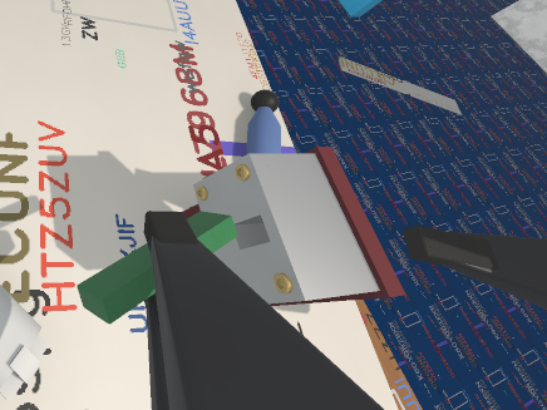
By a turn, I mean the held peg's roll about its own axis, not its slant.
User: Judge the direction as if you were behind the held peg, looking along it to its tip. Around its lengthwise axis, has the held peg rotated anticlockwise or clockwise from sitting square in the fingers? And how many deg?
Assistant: anticlockwise, 22 degrees
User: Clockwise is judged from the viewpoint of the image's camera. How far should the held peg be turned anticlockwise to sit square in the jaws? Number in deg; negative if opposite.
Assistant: -22
